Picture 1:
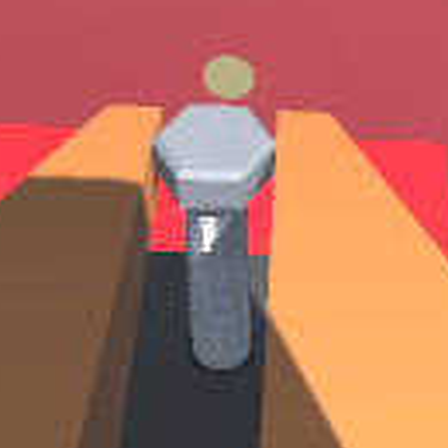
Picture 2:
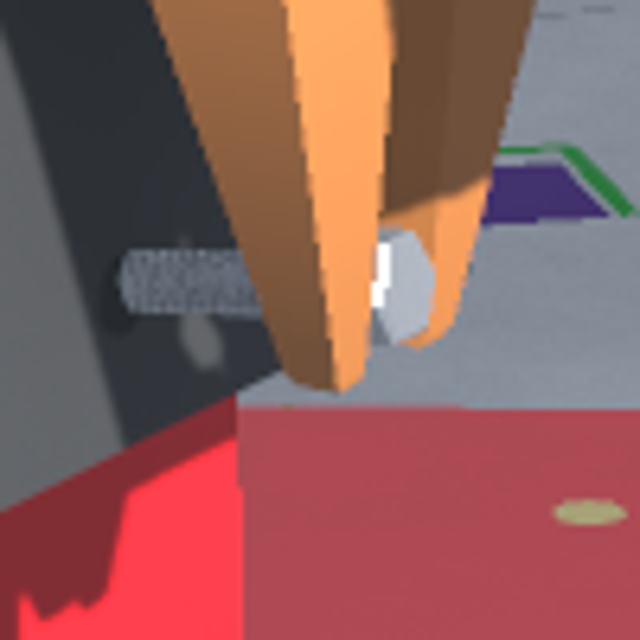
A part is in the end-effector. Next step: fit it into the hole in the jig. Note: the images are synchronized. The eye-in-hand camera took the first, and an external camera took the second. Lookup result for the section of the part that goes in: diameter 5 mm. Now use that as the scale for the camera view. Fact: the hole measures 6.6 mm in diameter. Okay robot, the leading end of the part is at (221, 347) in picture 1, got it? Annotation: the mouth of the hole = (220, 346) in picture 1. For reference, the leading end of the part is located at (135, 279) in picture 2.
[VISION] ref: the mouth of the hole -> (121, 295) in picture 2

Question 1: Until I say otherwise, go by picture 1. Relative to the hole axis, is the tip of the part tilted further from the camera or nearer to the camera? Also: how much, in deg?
further, 7°
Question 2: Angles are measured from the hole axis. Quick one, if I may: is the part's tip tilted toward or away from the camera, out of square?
Away
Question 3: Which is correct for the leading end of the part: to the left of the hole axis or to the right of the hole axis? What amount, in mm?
right, 0.1 mm
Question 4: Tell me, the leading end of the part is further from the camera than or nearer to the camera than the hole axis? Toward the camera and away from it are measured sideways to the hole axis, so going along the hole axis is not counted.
nearer
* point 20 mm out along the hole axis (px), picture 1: (218, 162)
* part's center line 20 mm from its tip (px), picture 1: (215, 179)
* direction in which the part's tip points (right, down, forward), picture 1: [-0.01, 0.72, 0.70]
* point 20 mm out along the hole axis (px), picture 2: (346, 334)
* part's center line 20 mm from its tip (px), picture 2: (360, 286)
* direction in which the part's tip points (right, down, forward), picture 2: [-0.82, 0.03, 0.57]
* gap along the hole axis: 1.5 mm
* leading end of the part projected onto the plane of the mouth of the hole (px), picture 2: (119, 277)
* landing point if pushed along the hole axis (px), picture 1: (221, 359)
